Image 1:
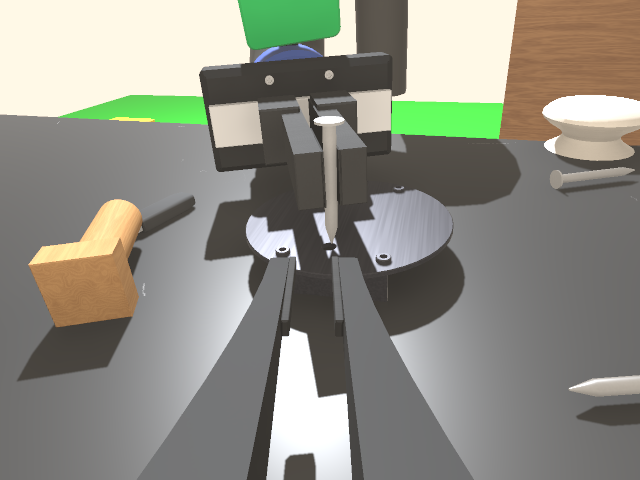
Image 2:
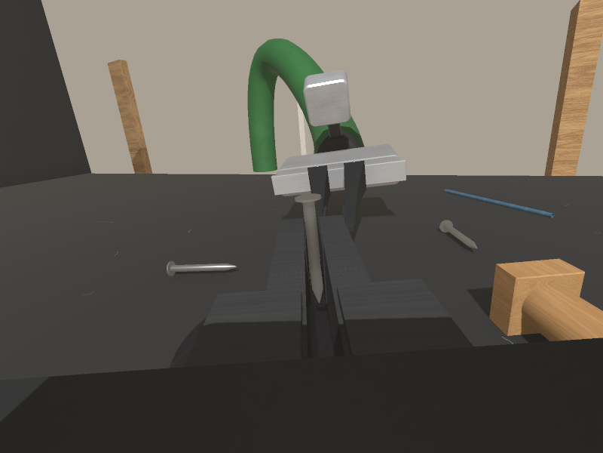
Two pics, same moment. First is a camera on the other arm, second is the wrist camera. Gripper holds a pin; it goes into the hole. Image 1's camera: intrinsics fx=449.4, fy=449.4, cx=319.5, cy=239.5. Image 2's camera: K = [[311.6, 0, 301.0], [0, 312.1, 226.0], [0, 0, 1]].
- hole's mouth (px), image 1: [329, 246]
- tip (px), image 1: [331, 243]
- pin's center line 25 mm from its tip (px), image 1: [330, 188]
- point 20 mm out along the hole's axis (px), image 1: [326, 204]
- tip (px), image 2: [319, 302]
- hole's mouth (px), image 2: [322, 307]
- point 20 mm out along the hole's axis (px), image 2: [319, 269]
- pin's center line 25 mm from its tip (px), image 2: [314, 255]
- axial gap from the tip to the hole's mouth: 2.1 mm
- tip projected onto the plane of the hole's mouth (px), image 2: [319, 306]
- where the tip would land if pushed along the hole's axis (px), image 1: [332, 247]
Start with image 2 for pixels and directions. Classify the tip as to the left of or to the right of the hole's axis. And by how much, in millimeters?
1.2 mm left
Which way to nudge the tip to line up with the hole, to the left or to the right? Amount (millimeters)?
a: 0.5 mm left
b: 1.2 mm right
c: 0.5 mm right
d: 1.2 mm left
b
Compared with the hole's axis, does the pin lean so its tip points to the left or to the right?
right
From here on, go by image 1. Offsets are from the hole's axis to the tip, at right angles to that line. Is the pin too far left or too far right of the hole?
right
